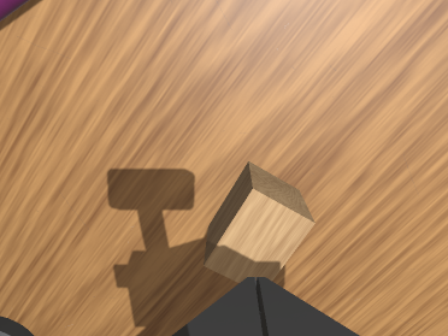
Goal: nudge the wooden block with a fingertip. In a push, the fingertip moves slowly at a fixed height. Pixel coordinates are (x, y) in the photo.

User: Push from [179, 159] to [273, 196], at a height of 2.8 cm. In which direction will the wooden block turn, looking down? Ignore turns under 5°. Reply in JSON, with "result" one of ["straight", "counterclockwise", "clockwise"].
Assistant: {"result": "clockwise"}
